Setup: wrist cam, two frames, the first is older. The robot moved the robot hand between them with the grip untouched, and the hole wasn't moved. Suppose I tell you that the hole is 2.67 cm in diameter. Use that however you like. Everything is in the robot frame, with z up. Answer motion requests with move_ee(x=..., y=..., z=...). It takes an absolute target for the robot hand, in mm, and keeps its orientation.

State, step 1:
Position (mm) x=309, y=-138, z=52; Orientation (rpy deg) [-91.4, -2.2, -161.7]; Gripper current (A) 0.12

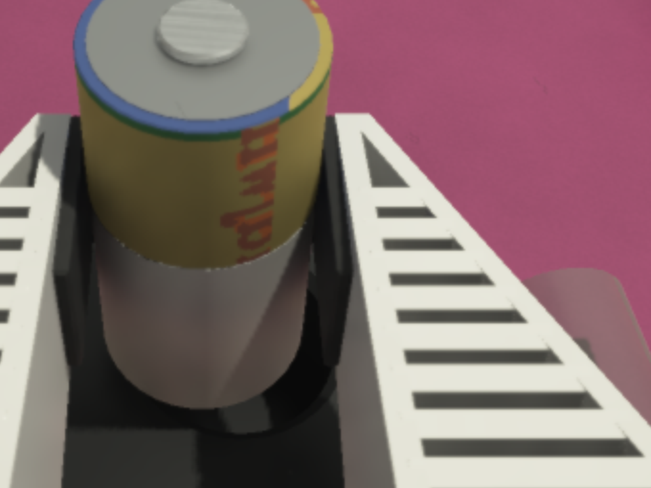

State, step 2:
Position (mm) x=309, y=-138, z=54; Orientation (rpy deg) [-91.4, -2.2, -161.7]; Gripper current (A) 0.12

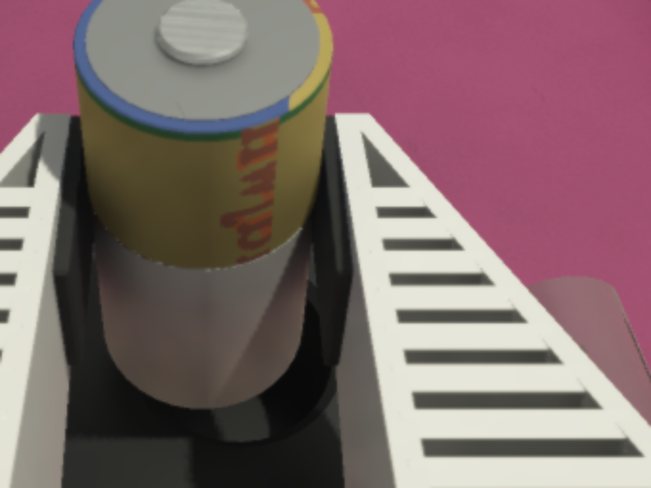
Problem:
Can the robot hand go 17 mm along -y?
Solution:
move_ee(x=309, y=-155, z=54)
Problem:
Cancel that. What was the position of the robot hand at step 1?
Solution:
x=309, y=-138, z=52
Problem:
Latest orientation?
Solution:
[-91.4, -2.2, -161.7]
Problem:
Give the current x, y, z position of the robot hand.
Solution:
x=309, y=-138, z=54
